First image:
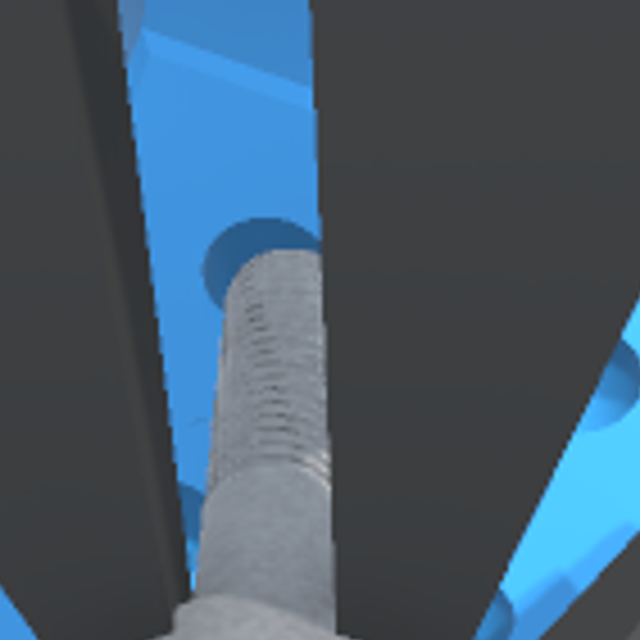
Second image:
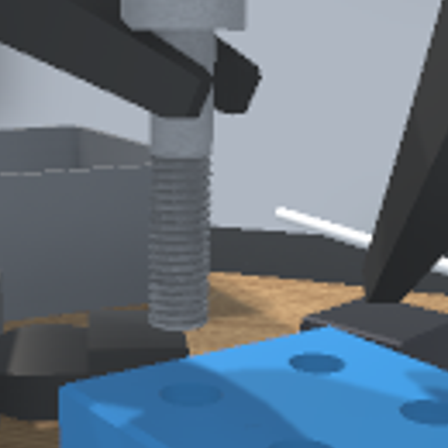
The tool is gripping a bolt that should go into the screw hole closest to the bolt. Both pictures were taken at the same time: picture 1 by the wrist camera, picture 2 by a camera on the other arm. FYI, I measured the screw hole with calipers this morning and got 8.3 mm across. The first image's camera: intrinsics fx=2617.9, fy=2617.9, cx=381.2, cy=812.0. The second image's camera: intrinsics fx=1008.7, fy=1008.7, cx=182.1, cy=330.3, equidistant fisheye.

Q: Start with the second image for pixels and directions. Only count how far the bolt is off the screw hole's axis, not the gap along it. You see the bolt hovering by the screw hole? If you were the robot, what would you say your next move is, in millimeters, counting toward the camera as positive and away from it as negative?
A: +3.5 mm
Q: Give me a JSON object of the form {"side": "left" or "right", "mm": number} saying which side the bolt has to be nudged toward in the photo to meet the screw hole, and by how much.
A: {"side": "right", "mm": 1.8}
